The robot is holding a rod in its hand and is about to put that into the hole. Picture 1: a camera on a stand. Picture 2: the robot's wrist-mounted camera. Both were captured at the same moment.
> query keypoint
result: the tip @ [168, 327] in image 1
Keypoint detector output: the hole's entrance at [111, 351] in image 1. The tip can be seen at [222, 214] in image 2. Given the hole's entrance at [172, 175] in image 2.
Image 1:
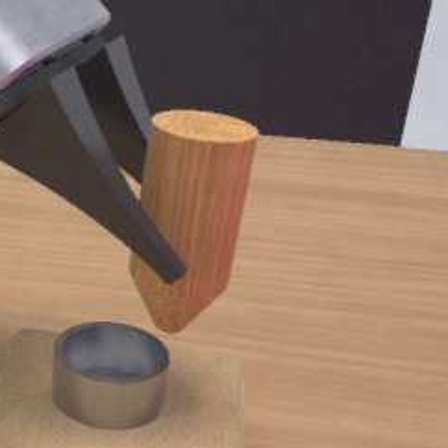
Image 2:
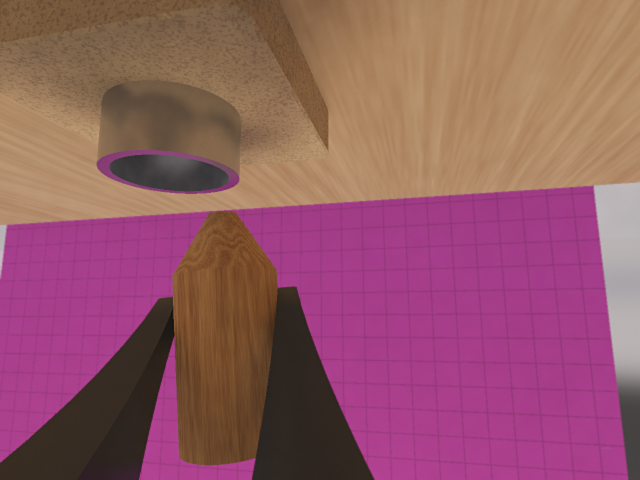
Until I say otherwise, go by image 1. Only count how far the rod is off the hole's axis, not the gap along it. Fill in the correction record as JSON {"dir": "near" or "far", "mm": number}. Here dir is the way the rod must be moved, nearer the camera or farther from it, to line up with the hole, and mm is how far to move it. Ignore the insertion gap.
{"dir": "near", "mm": 6.3}
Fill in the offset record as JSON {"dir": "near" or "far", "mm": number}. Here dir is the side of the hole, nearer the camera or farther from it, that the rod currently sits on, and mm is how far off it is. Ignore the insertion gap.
{"dir": "far", "mm": 6.3}
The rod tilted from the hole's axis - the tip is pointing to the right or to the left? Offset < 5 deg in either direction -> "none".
none
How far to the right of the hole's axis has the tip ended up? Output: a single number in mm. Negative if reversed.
15.6
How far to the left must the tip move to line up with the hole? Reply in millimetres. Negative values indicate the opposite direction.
15.6
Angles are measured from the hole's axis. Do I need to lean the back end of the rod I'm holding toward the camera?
Yes.
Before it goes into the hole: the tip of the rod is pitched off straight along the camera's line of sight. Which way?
Toward the lens
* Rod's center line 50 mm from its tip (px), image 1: [197, 167]
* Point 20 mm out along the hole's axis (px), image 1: [117, 292]
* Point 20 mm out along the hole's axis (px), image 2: [167, 253]
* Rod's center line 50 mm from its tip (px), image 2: [232, 396]
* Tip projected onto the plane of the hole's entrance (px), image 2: [223, 190]
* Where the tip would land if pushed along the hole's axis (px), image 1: [166, 347]
